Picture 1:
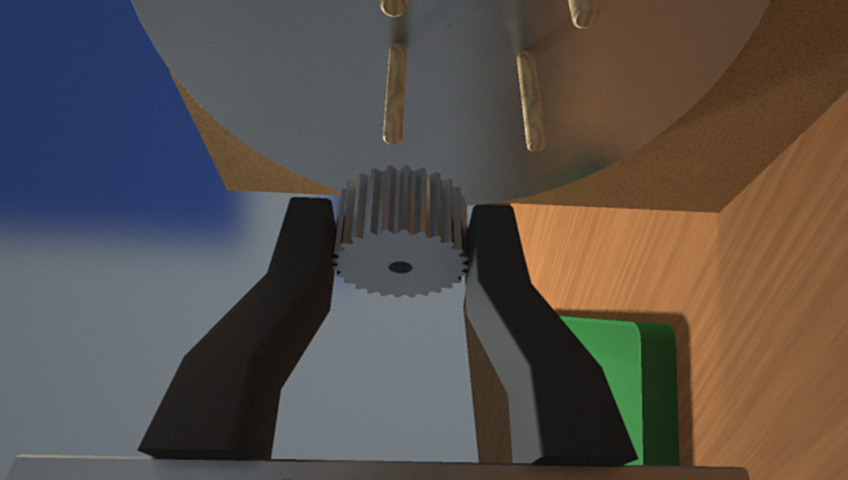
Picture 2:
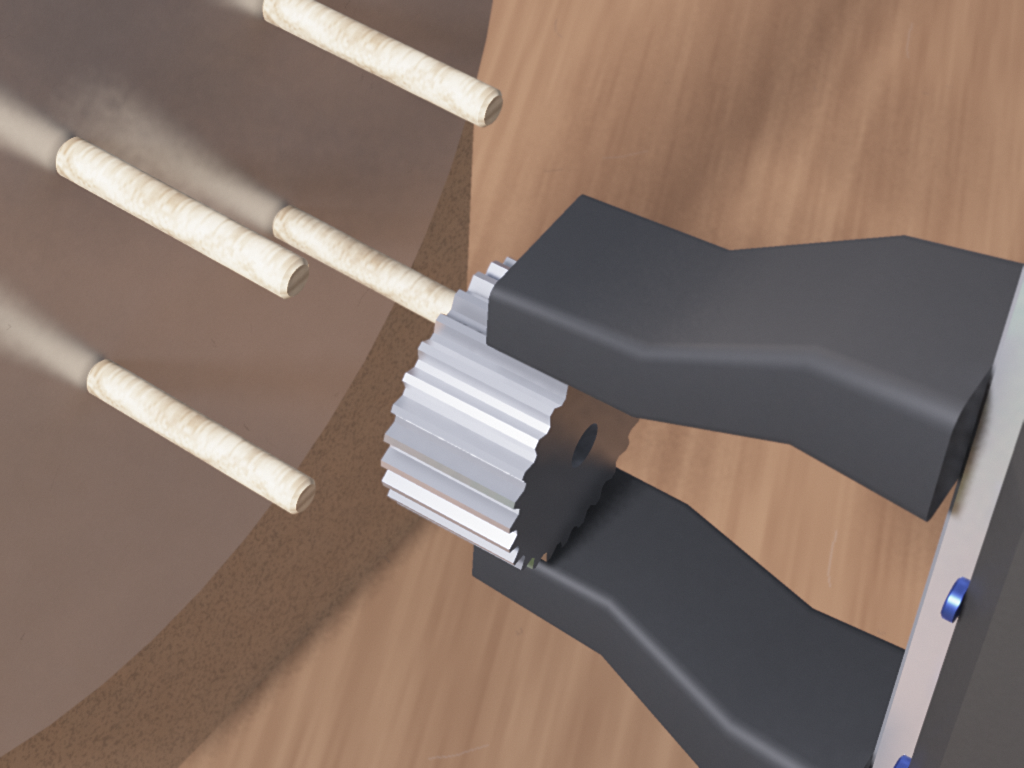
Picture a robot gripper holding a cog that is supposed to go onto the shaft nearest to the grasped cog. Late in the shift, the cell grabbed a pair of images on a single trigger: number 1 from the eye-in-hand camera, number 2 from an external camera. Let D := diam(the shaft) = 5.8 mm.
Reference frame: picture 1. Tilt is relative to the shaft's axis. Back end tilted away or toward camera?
toward
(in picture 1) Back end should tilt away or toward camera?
away
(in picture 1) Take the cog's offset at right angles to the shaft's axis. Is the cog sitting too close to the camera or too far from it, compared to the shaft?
Too close
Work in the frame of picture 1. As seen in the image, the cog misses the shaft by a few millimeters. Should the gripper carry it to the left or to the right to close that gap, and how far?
To the left, 3.8 mm
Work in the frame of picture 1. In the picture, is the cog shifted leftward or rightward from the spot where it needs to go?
It's shifted rightward.
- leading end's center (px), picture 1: (402, 207)
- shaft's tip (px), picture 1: (392, 139)
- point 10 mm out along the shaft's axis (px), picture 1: (391, 166)
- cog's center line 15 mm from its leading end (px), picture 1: (400, 255)
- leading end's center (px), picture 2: (459, 381)
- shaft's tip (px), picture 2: (298, 280)
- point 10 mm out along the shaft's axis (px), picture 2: (360, 314)
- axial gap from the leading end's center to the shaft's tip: 24.7 mm
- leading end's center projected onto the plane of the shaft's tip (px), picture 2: (305, 296)
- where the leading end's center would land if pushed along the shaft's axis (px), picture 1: (405, 137)
